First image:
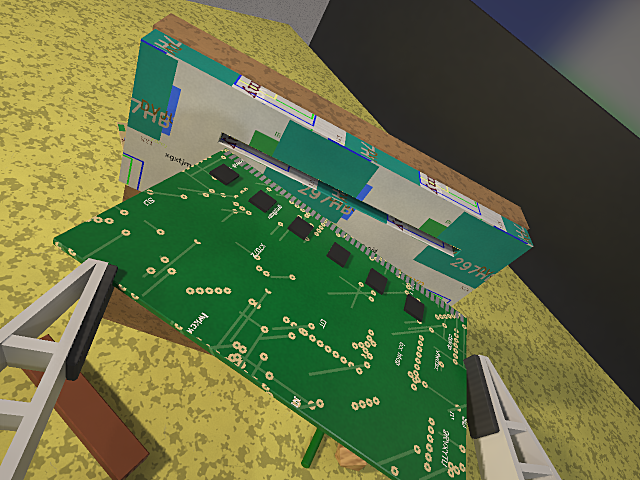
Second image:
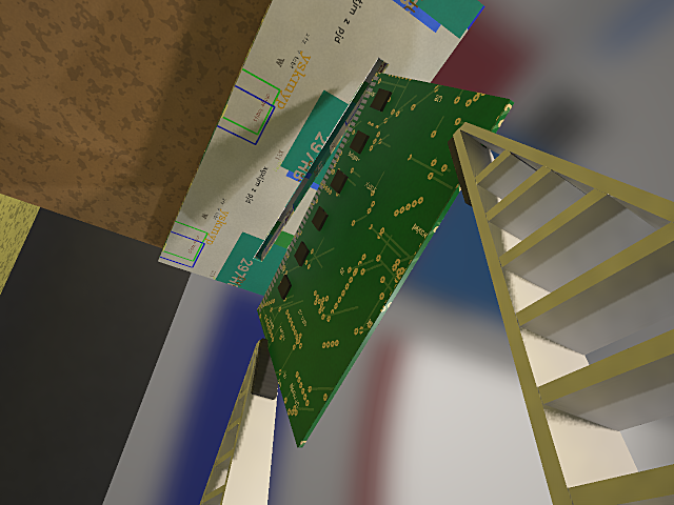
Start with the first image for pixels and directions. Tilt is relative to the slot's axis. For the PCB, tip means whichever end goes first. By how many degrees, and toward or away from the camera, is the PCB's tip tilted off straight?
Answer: 13 degrees, away from the camera.

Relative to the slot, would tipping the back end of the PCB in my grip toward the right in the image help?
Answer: Yes

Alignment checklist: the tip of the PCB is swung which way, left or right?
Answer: right

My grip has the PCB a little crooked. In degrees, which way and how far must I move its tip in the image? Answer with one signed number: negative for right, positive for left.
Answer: 13°
